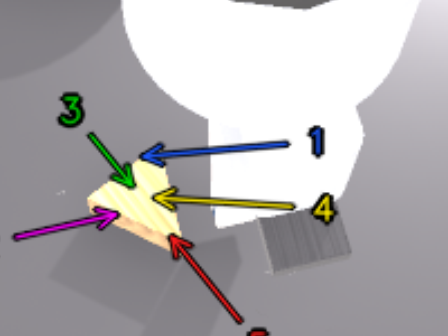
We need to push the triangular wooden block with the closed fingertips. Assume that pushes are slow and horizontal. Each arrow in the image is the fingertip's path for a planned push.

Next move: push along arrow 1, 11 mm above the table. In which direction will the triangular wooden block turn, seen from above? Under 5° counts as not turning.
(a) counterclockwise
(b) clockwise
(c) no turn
a
